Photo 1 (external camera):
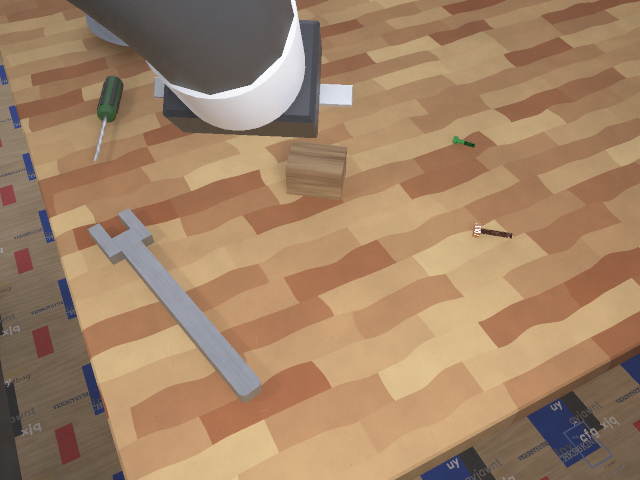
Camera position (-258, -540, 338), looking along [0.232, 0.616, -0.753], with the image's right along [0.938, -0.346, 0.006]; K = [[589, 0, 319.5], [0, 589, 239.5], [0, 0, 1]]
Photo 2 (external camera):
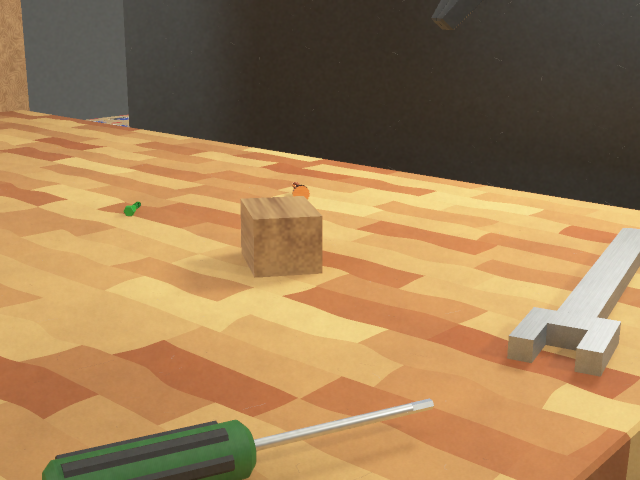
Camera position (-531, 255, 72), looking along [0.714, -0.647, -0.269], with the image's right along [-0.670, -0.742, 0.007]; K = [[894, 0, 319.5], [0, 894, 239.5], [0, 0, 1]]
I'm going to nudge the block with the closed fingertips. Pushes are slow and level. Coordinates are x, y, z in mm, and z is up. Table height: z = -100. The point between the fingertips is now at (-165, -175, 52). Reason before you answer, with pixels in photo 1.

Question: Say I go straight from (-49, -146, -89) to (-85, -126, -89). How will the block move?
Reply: Center of mass: (316, 170)
Path: (375, 191) to (336, 187)
Looking along the push, its line passes 14 mm left of the center of mass.
Pushing on the left turns it clockwise.
Answer: It slides, and turns clockwise by about 15° (seen from above).
